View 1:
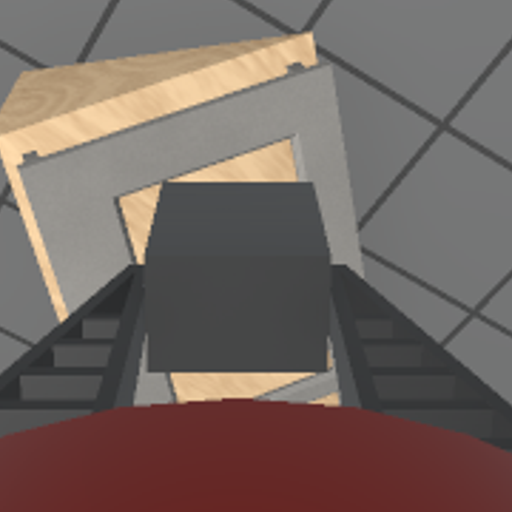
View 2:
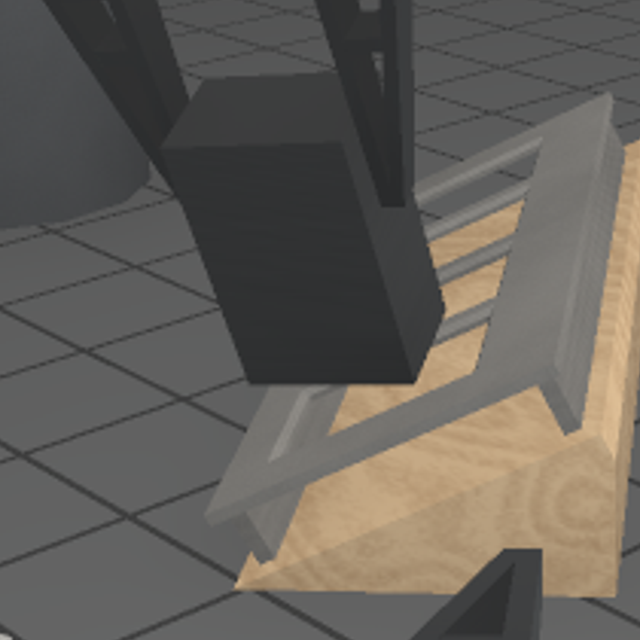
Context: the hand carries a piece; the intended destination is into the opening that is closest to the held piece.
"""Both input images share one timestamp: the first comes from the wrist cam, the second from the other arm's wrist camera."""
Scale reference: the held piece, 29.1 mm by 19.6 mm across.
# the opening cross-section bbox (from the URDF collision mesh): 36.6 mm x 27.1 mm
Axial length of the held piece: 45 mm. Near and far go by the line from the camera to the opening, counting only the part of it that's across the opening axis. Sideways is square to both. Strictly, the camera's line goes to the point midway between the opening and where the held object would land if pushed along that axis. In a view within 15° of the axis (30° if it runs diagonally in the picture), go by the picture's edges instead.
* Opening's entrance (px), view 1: [221, 227]
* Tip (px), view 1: [237, 231]
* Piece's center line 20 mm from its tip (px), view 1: [237, 263]
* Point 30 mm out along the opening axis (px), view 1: [274, 302]
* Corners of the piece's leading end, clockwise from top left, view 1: [161, 182], [313, 182], [311, 278], [164, 278]
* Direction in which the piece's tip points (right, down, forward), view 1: [0.00, -0.33, 0.94]
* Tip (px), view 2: [348, 347]
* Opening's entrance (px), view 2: [383, 381]
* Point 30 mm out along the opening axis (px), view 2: [294, 227]
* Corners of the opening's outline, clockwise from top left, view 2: [305, 391], [487, 309], [469, 371], [274, 456]
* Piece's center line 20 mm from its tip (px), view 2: [316, 248]
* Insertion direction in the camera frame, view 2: [0.44, 0.80, 0.41]
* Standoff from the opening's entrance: 9.0 mm
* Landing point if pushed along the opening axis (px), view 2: [375, 392]
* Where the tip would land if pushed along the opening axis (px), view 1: [222, 210]
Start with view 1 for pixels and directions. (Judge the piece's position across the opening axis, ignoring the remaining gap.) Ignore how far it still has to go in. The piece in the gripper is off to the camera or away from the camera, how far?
To the camera, 3.1 mm.
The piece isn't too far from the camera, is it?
No, it isn't.
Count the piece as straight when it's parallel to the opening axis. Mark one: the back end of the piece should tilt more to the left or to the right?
right
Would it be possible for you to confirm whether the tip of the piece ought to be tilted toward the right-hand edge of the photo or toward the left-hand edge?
It ought to be tilted toward the left-hand edge.
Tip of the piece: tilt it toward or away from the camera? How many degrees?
Toward, 20.5°
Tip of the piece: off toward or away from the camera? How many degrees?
Away, 20.5°
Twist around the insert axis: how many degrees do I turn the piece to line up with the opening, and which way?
13.6°, counterclockwise
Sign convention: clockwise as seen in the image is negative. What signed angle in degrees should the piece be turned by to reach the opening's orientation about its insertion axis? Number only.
13.6
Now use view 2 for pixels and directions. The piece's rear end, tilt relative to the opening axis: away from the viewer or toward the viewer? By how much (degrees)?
20.5 degrees toward
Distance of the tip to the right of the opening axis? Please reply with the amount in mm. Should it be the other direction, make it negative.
-2.2
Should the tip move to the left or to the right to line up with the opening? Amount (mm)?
2.2 mm right
